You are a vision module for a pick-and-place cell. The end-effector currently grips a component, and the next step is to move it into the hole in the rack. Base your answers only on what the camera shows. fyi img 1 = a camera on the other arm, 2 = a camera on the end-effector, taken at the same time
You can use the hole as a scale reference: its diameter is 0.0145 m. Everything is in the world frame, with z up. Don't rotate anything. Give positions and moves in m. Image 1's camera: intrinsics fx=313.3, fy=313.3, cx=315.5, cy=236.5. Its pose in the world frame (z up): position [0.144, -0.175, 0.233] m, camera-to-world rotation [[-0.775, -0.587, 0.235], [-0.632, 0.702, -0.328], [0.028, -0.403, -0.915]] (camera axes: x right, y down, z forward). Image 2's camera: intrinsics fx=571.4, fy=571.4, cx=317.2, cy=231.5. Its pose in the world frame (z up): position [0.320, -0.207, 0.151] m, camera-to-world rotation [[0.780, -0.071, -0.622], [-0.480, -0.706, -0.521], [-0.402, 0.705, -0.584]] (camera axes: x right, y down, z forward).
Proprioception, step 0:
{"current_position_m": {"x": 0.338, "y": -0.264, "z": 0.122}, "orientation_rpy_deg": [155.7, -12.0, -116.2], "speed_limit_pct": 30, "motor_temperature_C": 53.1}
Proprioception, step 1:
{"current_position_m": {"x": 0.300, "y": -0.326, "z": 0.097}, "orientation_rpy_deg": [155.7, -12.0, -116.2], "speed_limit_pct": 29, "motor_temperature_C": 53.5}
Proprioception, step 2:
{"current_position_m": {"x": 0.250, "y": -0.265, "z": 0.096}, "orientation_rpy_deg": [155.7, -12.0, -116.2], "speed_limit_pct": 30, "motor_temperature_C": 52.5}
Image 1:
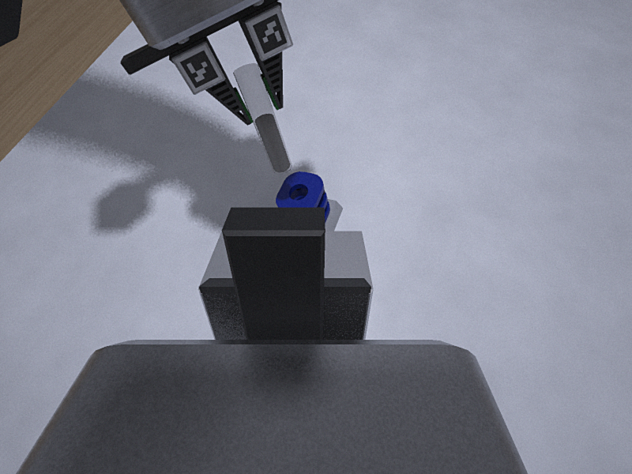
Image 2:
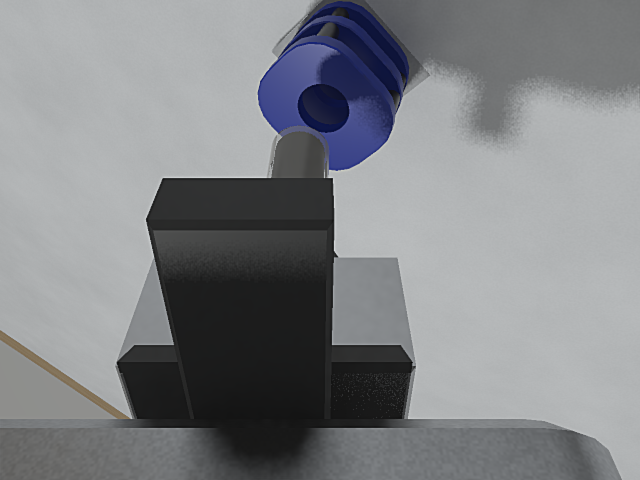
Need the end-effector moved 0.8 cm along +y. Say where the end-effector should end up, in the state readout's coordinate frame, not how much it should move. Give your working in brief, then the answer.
Now at {"x": 0.250, "y": -0.265, "z": 0.096}
Move by {"x": 0.000, "y": 0.008, "z": 0.000}
x: 0.250 + 0.000 = 0.250
y: -0.265 + 0.008 = -0.257
z: 0.096 + 0.000 = 0.096
Answer: {"x": 0.250, "y": -0.257, "z": 0.096}
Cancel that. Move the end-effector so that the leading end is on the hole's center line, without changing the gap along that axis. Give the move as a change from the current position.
{"x": -0.003, "y": -0.003, "z": 0.001}
